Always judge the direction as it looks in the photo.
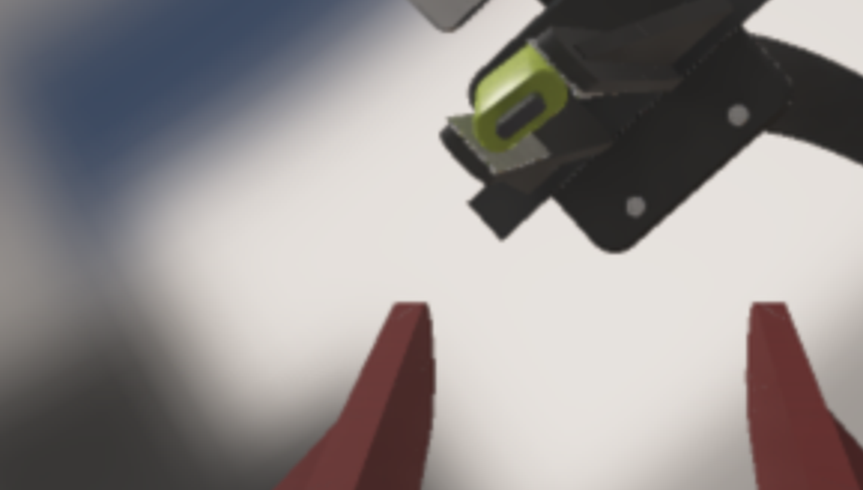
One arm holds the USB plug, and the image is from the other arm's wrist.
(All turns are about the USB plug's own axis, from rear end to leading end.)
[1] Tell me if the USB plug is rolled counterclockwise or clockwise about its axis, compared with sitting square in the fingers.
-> clockwise

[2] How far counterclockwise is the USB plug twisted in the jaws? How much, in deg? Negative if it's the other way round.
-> -6
